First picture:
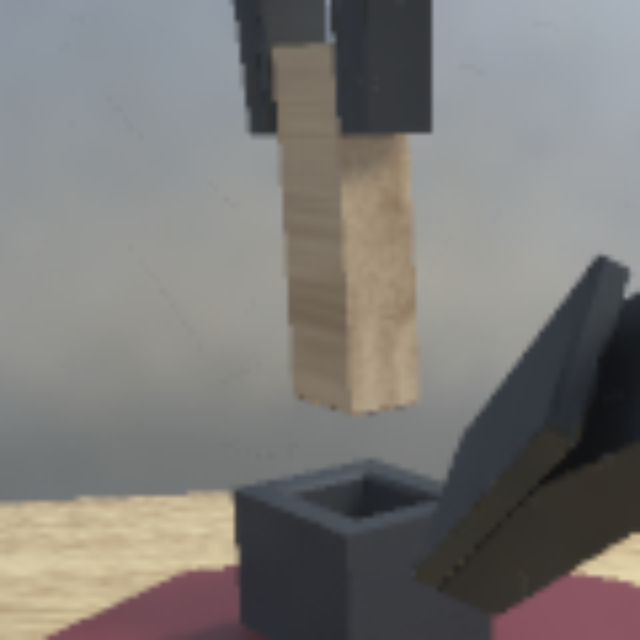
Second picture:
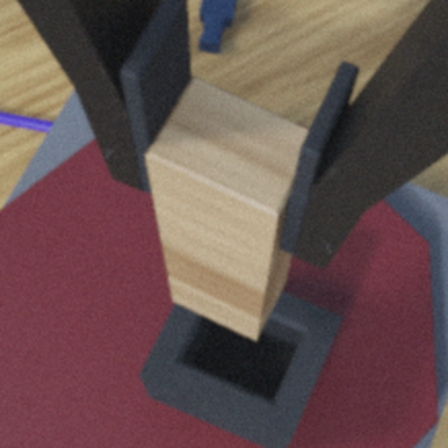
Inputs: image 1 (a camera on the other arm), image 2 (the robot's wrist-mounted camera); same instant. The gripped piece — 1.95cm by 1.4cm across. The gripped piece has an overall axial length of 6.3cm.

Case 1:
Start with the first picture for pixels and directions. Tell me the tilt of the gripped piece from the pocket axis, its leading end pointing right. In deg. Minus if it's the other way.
0
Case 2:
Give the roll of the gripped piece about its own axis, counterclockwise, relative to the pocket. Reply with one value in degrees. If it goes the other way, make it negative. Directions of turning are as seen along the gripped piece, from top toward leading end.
-2
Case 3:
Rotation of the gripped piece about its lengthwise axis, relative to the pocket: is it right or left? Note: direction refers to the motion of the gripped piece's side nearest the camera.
Left
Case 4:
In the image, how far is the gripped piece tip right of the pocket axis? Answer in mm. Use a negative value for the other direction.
-0.2
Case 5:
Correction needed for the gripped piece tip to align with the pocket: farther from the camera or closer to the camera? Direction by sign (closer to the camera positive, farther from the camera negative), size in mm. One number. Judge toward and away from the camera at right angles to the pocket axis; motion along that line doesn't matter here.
-7.5
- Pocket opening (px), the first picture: [360, 493]
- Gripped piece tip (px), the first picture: [355, 401]
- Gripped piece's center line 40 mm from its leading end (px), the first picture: [344, 175]
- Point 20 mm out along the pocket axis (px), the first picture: [355, 388]
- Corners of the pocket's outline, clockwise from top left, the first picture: [284, 489], [363, 472], [438, 497], [356, 517]
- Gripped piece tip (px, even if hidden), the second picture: [229, 293]
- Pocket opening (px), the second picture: [243, 345]
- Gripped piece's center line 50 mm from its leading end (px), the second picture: [233, 187]
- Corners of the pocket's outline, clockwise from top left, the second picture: [213, 292], [304, 331], [274, 399], [181, 359]
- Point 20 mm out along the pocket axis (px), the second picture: [247, 321]
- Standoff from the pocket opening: 19.2 mm
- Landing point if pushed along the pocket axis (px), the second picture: [227, 318]
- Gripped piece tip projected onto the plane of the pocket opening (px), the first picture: [359, 505]
